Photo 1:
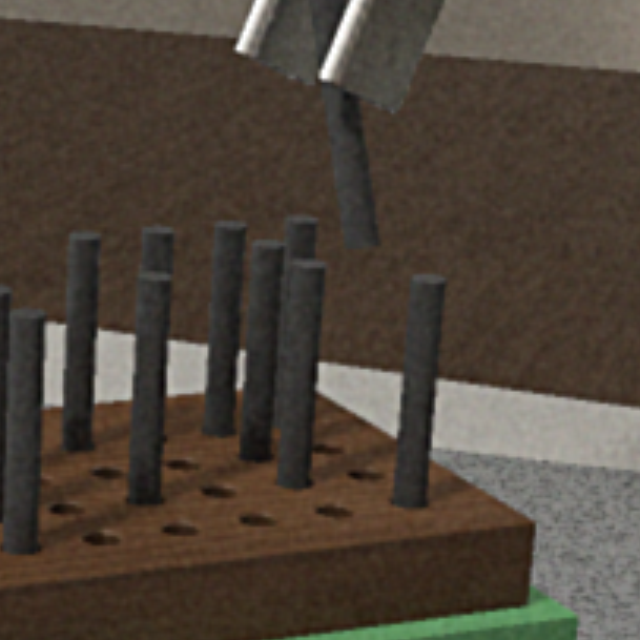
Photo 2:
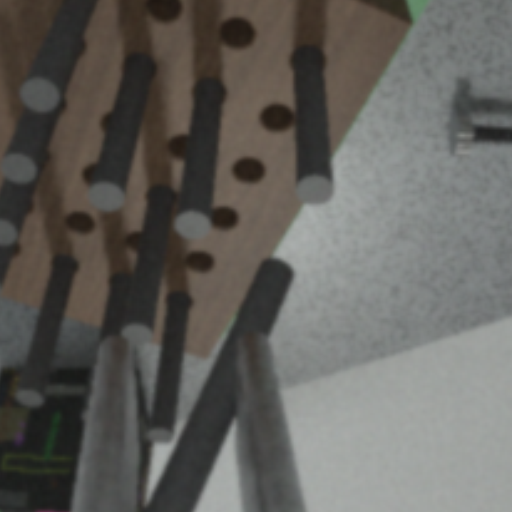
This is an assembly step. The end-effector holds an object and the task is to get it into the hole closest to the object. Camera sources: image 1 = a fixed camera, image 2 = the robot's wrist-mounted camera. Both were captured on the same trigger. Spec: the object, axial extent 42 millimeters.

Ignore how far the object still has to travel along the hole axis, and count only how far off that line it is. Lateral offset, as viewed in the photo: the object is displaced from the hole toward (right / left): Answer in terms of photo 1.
Right
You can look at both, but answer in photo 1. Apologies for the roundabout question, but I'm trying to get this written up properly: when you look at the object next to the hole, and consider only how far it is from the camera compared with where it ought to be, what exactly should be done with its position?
Move it closer to the camera
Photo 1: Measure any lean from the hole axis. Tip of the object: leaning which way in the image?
Right
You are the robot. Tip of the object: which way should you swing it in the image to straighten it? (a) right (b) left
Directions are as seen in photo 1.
b
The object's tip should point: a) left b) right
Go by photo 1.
a
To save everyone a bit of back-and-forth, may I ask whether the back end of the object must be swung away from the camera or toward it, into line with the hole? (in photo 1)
Toward
